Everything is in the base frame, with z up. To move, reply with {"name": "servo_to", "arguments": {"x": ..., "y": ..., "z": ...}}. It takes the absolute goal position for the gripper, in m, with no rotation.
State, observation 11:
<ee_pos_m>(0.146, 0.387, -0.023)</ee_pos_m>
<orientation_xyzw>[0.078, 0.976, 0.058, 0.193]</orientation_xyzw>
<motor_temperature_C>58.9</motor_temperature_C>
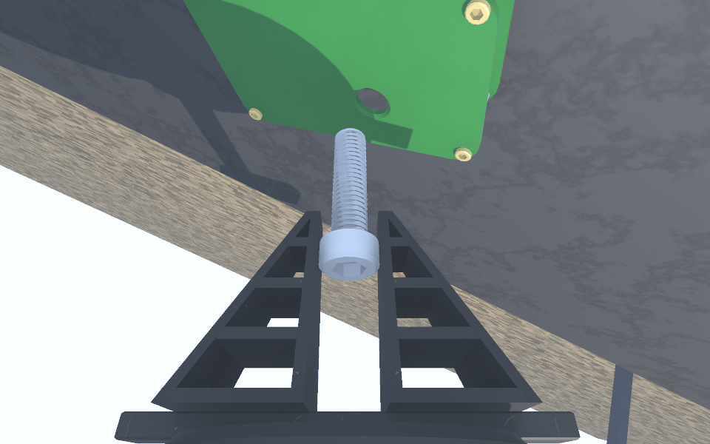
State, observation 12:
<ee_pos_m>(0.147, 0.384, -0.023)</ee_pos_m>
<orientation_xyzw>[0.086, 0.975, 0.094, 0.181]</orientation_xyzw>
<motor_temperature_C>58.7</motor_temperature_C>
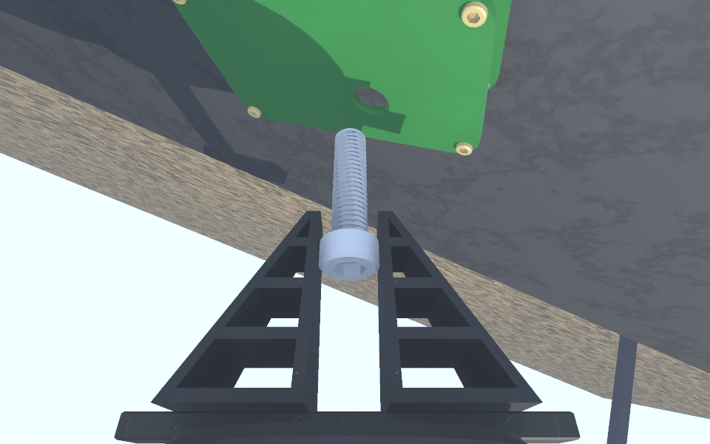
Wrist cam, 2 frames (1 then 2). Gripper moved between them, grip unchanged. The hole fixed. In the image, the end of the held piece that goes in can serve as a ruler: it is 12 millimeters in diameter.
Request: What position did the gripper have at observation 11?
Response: (0.146, 0.387, -0.023)
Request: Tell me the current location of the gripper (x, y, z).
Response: (0.147, 0.384, -0.023)
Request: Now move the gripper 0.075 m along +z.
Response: {"name": "servo_to", "arguments": {"x": 0.147, "y": 0.384, "z": 0.052}}
